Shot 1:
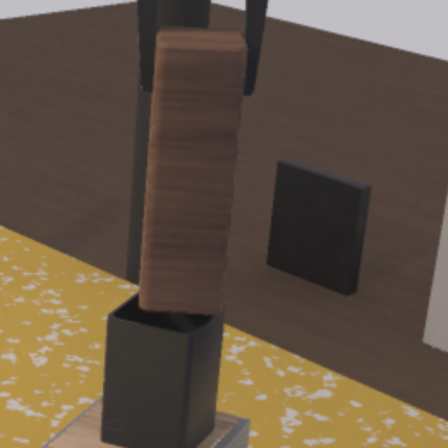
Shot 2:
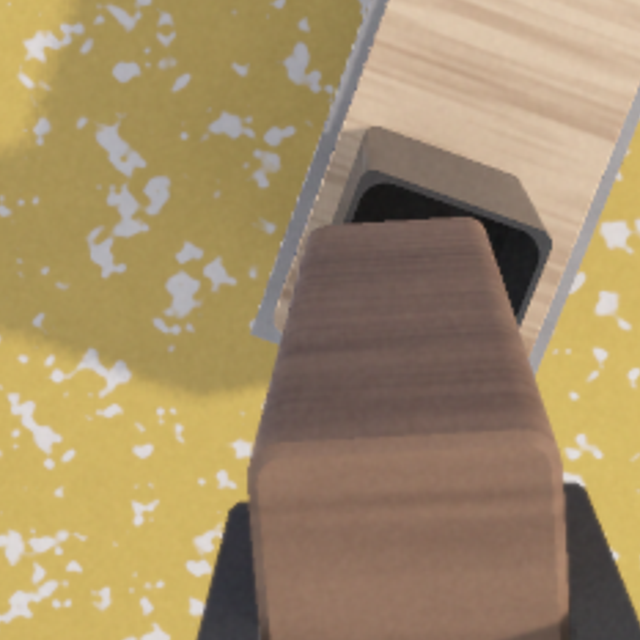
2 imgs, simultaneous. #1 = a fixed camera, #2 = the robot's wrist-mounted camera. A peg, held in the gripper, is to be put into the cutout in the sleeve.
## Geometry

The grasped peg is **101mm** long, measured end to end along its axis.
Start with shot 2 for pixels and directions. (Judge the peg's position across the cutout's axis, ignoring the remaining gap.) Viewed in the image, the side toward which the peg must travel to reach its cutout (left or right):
Right

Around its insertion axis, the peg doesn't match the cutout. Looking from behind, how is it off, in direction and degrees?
Counter-clockwise by 24°

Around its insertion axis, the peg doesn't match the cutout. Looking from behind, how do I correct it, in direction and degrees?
Clockwise by 24°
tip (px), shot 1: [179, 299]
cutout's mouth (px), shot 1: [167, 311]
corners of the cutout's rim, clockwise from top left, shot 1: [109, 316], [144, 289], [223, 306], [191, 334]
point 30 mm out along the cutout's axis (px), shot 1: [172, 238]
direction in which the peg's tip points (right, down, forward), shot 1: [-0.04, 0.87, 0.50]
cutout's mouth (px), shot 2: [425, 293]
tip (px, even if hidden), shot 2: [400, 306]
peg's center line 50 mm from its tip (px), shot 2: [404, 408]
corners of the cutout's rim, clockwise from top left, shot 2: [368, 174], [547, 239], [479, 409], [304, 347]
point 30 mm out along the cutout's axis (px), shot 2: [430, 345]
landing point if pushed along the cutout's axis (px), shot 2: [400, 299]
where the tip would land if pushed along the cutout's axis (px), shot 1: [178, 311]

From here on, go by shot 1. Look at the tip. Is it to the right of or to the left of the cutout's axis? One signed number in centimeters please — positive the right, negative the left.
+0.46

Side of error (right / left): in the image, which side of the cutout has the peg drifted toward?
Right
